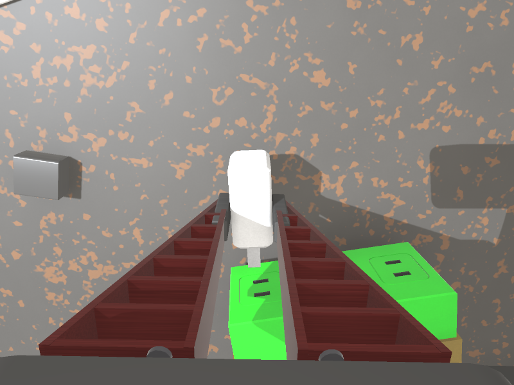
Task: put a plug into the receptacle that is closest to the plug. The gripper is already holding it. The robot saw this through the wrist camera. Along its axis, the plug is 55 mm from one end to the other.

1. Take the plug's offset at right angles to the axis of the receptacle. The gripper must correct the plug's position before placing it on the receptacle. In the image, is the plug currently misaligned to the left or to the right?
To the left
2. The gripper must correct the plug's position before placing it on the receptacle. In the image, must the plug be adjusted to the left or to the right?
To the right
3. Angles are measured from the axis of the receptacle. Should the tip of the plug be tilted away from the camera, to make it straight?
No
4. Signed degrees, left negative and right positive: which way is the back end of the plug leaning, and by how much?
+5°
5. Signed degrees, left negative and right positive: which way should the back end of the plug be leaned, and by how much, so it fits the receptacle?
-5°
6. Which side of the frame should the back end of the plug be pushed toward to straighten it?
Left
